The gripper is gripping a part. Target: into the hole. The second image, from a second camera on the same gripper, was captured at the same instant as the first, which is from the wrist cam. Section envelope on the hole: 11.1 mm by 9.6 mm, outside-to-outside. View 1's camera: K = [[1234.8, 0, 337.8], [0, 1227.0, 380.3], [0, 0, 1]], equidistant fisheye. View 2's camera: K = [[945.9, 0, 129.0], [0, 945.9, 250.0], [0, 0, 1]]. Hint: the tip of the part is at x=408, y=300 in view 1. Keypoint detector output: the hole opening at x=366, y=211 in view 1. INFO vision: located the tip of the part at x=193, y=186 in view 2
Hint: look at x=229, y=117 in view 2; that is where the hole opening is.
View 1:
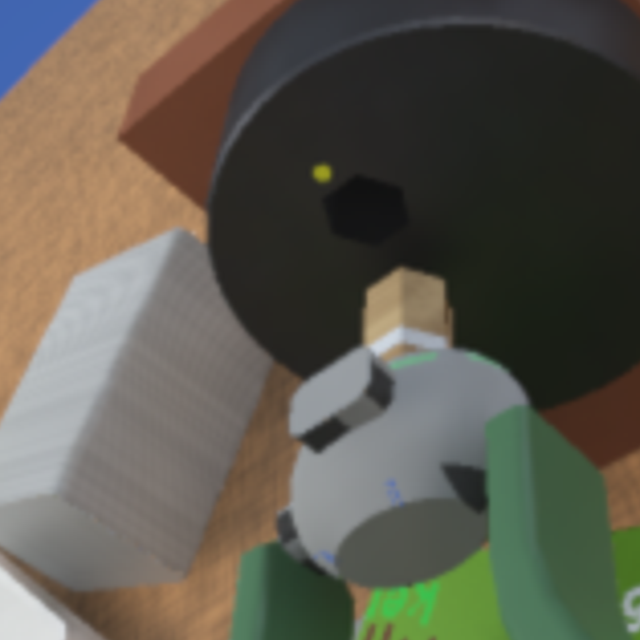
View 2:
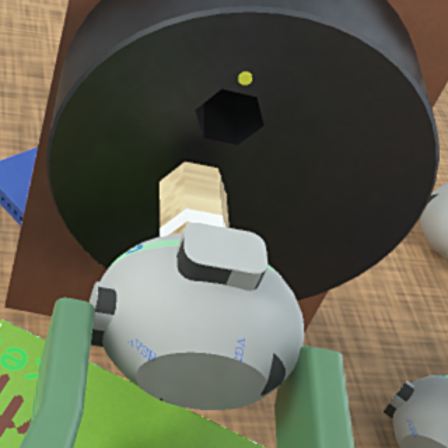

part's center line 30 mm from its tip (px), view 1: x=409, y=481
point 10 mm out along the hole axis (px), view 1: x=363, y=263
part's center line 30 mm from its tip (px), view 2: x=199, y=330
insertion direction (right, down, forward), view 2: [0.06, -0.70, 0.71]
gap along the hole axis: 4.7 mm
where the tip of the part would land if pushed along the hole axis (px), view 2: x=193, y=167
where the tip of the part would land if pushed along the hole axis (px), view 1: x=409, y=276
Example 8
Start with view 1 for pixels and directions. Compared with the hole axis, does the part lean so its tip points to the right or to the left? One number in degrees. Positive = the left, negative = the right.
1
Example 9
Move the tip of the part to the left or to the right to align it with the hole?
left
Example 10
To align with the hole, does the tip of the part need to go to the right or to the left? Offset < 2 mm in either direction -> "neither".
left
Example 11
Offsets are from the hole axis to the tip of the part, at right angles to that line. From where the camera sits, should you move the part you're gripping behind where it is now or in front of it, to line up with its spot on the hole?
In front
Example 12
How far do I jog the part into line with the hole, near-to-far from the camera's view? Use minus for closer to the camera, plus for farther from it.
-9.9 mm
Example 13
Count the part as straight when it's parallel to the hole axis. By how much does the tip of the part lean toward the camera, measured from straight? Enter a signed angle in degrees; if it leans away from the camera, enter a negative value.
-2°
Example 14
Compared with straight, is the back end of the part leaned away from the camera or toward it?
Toward the camera
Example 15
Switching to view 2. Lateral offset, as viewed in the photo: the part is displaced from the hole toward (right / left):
Left
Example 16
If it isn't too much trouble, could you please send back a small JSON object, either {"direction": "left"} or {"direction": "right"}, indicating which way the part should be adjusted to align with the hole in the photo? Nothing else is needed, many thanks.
{"direction": "right"}
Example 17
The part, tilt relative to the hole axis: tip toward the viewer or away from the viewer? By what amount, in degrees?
0°
